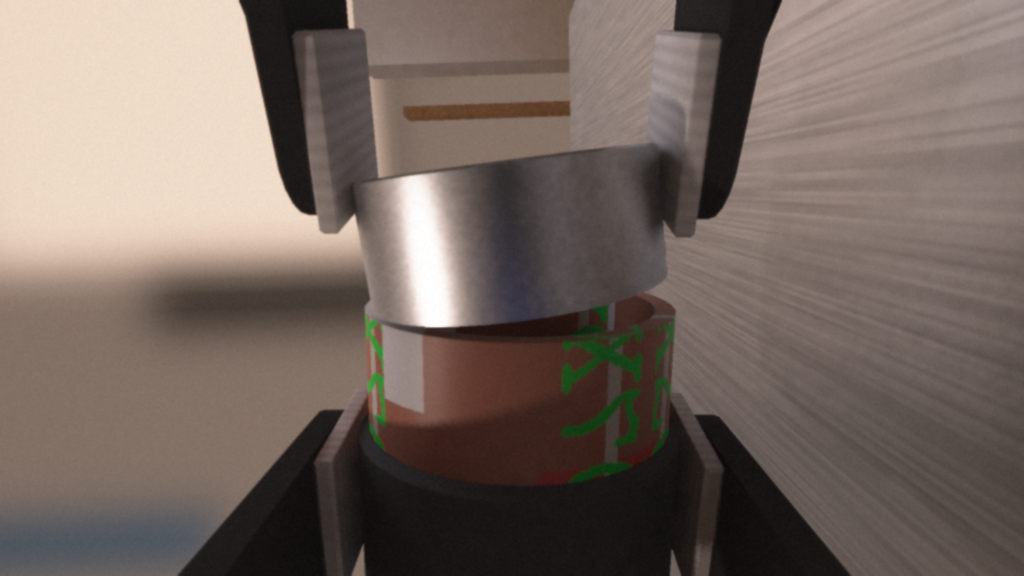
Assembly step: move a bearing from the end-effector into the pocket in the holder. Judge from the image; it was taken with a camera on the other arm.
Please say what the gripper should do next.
Tilt the bearing's back end 8° to the right, pivoting on its leading end. Move the bearing 7 mm further from the camera. Then slide it straight in.
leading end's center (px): (518, 285)
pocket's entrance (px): (520, 302)
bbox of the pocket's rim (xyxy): [385, 280, 654, 336]
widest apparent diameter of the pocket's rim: 269 px
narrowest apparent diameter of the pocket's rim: 56 px
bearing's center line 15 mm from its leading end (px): (503, 171)
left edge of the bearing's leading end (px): (377, 303)
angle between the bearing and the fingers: 15°
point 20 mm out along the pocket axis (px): (521, 162)
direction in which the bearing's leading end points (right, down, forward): [0.13, 0.97, 0.20]
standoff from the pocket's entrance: 4 mm
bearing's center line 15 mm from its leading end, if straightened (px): (520, 170)
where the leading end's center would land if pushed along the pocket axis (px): (518, 313)
